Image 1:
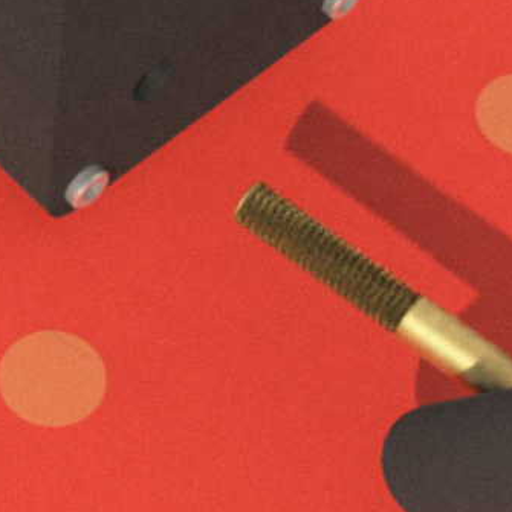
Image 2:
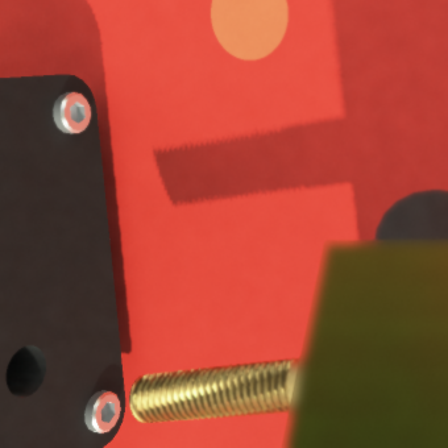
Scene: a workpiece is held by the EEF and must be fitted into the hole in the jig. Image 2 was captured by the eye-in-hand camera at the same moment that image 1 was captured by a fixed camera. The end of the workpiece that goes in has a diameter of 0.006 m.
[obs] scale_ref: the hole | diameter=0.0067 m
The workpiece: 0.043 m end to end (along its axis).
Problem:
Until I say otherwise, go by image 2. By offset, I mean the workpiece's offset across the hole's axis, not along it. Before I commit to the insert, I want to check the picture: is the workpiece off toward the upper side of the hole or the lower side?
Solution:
It's off toward the lower side in the picture.

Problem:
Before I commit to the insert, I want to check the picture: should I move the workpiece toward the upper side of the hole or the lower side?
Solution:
Move it toward the upper side in the picture.

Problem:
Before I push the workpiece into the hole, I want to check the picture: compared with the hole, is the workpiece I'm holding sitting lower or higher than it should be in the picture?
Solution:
lower

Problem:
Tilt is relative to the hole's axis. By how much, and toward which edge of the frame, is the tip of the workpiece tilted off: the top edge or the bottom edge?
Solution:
9.5° toward the bottom edge

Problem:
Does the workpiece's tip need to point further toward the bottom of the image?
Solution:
No

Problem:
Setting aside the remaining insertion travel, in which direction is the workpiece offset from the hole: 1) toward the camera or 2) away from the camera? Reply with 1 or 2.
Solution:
2

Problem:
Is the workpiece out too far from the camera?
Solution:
Yes

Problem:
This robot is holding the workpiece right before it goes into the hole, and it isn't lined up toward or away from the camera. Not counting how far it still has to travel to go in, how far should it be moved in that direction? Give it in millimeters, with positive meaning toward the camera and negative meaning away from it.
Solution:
+2 mm
